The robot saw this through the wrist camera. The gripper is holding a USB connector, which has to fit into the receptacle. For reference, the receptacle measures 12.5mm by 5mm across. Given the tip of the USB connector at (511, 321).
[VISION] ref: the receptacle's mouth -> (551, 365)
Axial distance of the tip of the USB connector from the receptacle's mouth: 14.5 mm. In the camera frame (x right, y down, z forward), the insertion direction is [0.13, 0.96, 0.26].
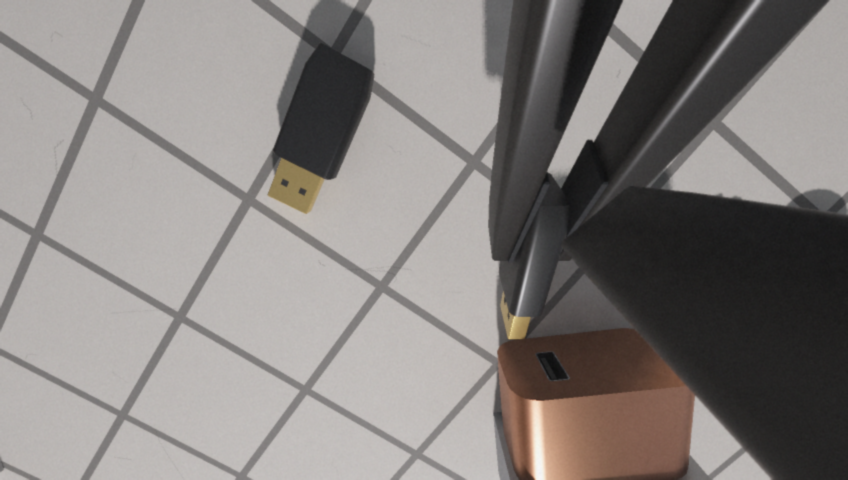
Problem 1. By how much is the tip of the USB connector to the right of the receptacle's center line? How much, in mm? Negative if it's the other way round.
-10

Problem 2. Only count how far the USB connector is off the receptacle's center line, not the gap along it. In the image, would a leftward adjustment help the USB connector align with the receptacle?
No

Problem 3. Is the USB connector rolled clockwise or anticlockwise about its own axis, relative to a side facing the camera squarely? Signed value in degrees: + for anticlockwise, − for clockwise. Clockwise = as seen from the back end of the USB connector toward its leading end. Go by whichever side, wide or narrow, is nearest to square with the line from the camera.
21.3

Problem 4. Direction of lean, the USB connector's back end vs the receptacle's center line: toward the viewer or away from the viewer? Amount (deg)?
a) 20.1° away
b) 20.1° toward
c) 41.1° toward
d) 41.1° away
b

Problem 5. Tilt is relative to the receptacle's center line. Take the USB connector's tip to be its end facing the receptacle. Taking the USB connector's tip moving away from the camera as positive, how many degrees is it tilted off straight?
20.1°

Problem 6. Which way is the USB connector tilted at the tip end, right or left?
Left

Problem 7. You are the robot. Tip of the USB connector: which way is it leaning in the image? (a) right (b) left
b

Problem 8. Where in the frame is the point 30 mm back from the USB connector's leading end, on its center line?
(531, 236)

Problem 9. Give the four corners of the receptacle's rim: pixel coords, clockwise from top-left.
(535, 353), (552, 351), (569, 378), (550, 380)

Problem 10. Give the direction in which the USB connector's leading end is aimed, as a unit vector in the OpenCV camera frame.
[0.01, 0.79, 0.61]

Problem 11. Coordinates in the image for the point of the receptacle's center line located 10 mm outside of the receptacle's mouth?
(550, 334)

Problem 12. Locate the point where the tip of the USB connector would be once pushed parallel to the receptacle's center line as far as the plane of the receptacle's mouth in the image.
(514, 366)
